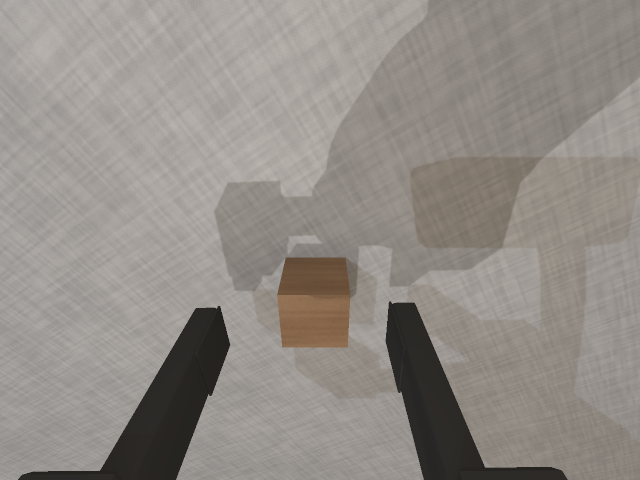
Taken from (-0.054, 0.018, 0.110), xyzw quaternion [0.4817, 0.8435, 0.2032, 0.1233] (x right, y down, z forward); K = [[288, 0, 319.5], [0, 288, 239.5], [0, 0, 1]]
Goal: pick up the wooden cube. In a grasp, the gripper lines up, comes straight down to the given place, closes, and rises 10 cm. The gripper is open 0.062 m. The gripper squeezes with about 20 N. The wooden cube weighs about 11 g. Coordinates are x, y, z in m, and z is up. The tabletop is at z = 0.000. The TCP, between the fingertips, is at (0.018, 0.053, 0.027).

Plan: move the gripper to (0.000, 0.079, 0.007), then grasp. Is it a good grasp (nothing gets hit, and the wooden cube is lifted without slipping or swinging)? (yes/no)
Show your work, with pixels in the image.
Open fingertips: (310, 290) and (452, 286)
Their height above the table: 0.007 m
Way in: a finger hits the wooden cube at (308, 339).
Answer: no

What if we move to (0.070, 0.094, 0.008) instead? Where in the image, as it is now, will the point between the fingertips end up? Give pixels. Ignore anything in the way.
(327, 389)

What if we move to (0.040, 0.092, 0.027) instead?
(357, 390)
